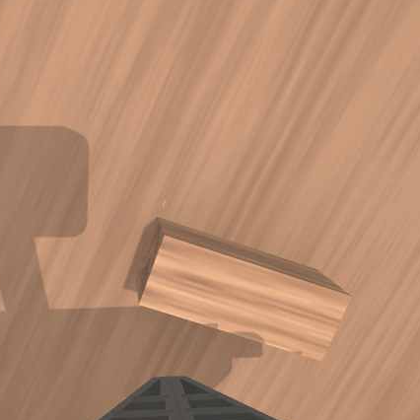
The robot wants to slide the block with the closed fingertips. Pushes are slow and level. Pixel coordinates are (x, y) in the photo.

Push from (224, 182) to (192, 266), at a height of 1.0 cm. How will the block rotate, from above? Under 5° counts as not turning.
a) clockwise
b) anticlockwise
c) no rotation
b
